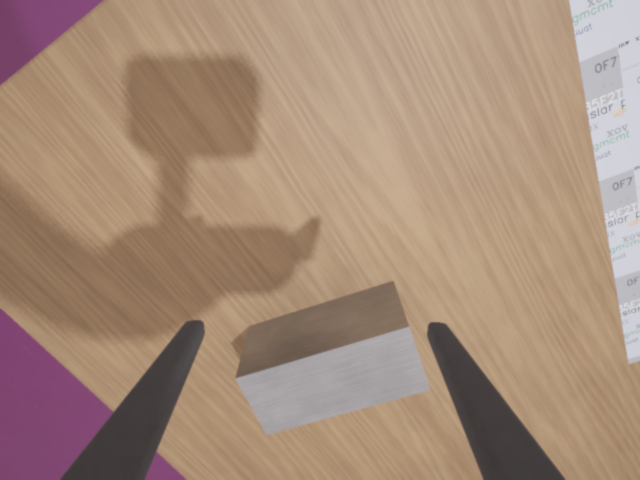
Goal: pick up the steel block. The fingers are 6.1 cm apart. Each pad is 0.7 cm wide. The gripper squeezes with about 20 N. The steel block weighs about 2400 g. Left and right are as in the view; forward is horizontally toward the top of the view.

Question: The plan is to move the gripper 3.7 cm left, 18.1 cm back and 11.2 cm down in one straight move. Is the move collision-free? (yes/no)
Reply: yes

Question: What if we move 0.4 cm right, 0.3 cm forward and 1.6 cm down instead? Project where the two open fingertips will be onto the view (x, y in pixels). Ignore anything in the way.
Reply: [230, 289] and [429, 290]

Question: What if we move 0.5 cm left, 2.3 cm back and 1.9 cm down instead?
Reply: [212, 351] and [392, 352]

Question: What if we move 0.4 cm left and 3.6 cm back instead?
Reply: [205, 427] and [404, 428]

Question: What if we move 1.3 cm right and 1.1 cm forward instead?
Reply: [249, 293] and [480, 295]
